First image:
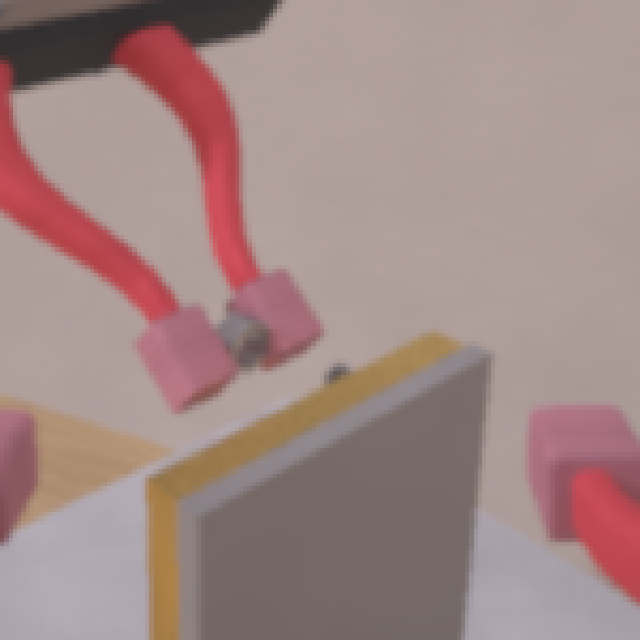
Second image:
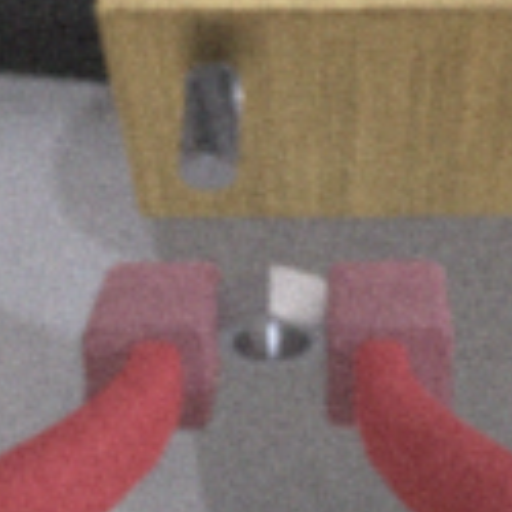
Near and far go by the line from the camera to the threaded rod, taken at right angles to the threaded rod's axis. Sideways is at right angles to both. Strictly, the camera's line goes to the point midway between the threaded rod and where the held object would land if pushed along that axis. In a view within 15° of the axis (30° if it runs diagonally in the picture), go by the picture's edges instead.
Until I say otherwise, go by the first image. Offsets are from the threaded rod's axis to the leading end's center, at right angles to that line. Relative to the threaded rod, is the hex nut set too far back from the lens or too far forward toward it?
Too far forward toward the lens, 6.5 mm.
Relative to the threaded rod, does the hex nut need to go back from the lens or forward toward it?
Back from the lens, 6.5 mm.
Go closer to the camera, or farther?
Farther.
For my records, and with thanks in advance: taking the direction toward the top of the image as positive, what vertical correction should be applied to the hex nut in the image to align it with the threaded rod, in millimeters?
+2.7 mm
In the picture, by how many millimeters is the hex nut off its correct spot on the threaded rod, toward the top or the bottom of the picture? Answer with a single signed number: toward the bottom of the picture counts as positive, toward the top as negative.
+2.7 mm
